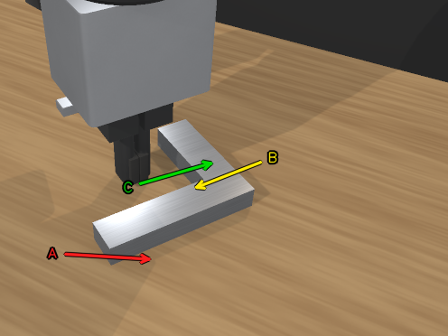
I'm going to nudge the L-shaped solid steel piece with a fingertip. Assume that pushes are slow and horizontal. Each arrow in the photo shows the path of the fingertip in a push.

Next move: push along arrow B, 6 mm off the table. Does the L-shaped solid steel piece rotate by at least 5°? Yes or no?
No

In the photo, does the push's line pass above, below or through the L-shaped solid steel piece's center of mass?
Through it

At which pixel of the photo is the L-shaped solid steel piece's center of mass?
(183, 190)

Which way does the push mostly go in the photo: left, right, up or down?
left

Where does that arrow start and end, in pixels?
From (260, 162) to (196, 187)
